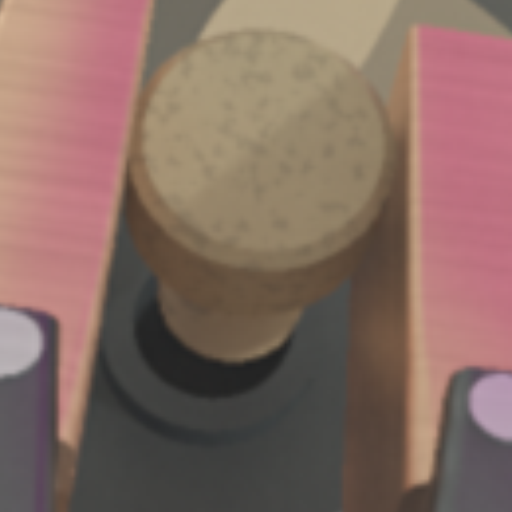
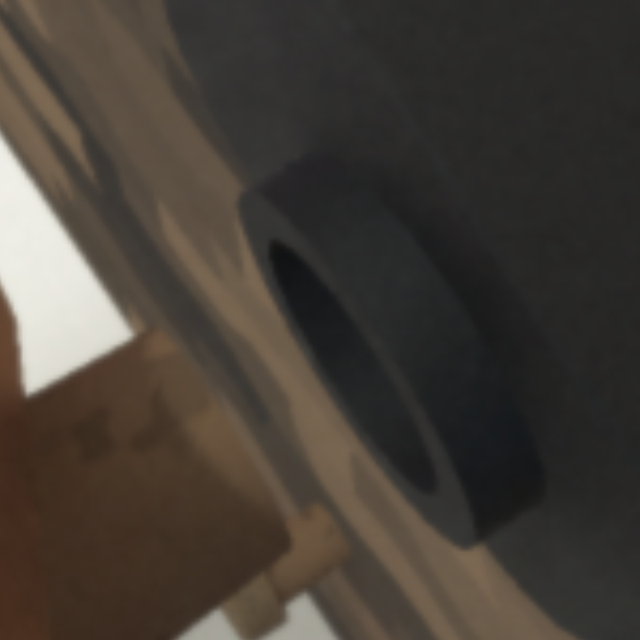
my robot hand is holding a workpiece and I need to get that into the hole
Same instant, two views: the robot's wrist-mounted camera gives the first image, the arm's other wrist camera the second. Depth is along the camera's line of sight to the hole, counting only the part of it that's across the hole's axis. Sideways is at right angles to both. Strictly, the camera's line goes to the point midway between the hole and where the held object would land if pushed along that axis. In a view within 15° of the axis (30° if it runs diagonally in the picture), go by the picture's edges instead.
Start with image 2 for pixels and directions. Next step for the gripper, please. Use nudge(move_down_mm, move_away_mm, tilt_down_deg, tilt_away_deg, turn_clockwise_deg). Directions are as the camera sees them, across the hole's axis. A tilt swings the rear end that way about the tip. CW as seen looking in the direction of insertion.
nudge(0.5, 0.7, -1, -1, 0)
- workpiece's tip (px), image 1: x=232, y=292
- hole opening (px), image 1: x=214, y=321
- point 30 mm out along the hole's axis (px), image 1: x=253, y=164
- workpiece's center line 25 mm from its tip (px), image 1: x=261, y=153
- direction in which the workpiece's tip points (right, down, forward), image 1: [-0.19, 0.52, 0.83]
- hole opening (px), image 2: x=349, y=365
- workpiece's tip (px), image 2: x=220, y=435
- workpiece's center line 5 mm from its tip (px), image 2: x=132, y=493
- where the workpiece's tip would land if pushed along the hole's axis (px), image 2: x=346, y=355
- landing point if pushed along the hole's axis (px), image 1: x=223, y=325
